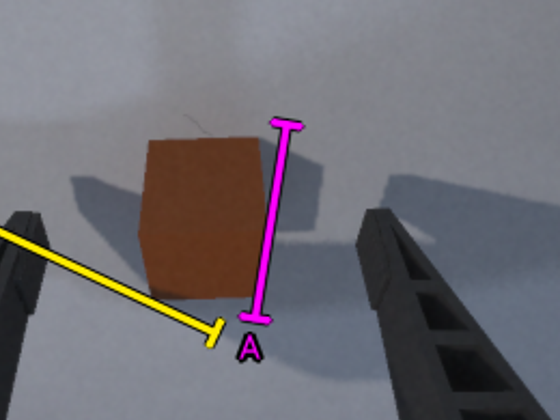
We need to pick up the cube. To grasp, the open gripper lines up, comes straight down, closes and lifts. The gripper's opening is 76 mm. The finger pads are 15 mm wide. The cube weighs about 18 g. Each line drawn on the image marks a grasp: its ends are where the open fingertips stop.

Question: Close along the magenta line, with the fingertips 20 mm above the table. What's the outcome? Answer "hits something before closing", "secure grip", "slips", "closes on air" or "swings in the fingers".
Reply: secure grip
